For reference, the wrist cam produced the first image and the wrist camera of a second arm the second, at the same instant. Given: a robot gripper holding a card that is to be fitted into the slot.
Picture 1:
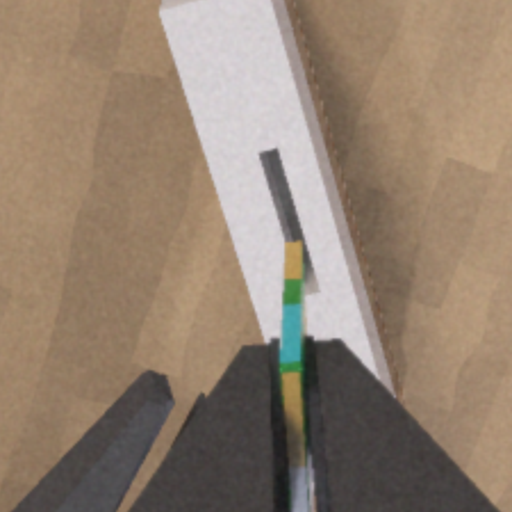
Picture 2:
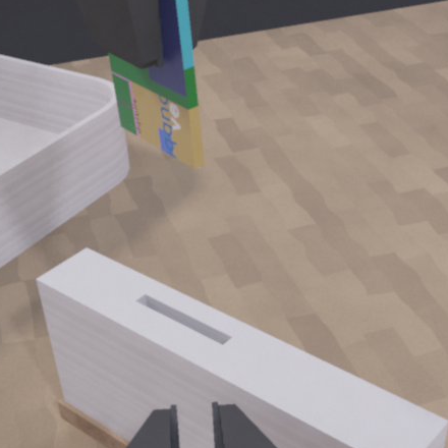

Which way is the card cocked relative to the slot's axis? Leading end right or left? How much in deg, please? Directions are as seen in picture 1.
2° right

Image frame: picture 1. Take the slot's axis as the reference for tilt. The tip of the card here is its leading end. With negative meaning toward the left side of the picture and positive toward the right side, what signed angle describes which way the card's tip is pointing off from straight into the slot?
+2°

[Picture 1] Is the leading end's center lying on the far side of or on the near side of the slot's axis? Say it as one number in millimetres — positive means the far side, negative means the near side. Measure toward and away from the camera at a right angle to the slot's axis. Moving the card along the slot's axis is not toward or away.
-2.2

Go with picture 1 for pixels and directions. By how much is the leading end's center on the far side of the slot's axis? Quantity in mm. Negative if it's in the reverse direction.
-2.2

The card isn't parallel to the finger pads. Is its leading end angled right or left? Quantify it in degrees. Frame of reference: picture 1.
2° right

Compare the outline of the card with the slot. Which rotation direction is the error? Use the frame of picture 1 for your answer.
Clockwise

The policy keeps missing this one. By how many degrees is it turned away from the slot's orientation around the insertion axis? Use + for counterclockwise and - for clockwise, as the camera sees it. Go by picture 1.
-12°
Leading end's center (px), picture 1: [299, 328]
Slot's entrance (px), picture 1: [290, 224]
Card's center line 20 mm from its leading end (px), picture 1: [298, 409]
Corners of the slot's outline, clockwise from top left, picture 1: [257, 152], [277, 147], [320, 291], [301, 296]
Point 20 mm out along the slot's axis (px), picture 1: [293, 279]
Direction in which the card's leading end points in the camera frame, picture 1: [-0.01, -0.39, 0.92]
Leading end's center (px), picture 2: [160, 145]
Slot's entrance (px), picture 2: [182, 318]
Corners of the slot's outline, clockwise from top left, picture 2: [135, 300], [145, 294], [232, 337], [222, 345]
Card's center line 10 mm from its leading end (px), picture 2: [153, 94]
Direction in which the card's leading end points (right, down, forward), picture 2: [0.09, 0.75, 0.65]
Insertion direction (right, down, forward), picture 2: [0.05, 0.76, 0.65]
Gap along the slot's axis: 39.2 mm
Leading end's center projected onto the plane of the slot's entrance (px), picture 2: [178, 313]
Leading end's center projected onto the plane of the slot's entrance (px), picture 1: [291, 210]

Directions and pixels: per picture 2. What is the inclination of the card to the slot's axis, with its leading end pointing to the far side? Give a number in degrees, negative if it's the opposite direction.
0
